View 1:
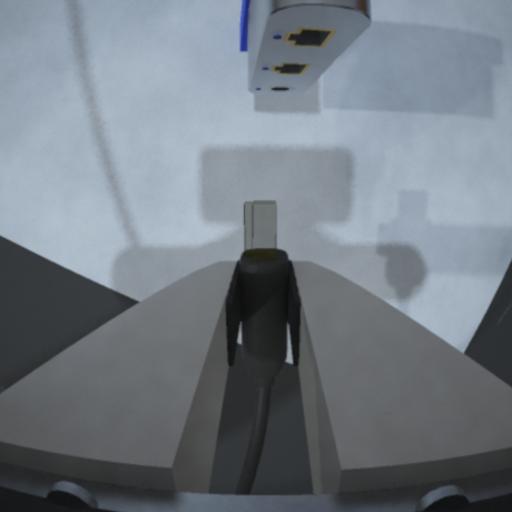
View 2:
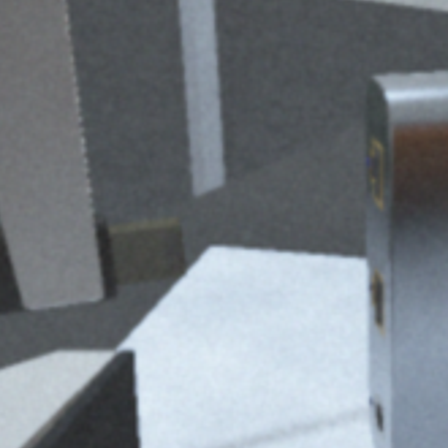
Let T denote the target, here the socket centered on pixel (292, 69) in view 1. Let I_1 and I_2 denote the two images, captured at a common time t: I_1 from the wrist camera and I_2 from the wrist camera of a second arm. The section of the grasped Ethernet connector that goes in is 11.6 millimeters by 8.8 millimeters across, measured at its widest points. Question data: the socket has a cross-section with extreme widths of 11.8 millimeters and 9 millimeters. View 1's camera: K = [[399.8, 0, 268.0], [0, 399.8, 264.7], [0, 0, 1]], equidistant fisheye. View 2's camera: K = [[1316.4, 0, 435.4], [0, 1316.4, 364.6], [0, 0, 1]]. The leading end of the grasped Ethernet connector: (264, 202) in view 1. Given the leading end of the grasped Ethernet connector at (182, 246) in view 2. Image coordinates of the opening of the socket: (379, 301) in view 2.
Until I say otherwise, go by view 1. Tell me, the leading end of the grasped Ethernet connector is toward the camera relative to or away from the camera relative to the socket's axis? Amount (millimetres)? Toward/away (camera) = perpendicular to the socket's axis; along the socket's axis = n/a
14.2 mm toward

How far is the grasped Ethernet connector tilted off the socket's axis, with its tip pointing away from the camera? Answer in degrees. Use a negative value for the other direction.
-3

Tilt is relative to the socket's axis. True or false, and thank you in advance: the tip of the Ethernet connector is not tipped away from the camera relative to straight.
True
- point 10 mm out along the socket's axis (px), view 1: (292, 99)
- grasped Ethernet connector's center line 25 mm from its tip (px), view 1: (264, 288)
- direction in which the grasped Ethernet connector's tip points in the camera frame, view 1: [0.00, -0.96, -0.27]
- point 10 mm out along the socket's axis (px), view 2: (335, 305)
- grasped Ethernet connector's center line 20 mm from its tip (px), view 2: (88, 259)
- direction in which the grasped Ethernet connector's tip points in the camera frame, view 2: [0.96, -0.15, 0.22]
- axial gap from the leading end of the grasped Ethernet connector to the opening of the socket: 41.4 mm
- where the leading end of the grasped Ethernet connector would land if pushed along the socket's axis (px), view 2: (368, 230)
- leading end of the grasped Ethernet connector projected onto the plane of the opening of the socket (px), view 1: (262, 56)
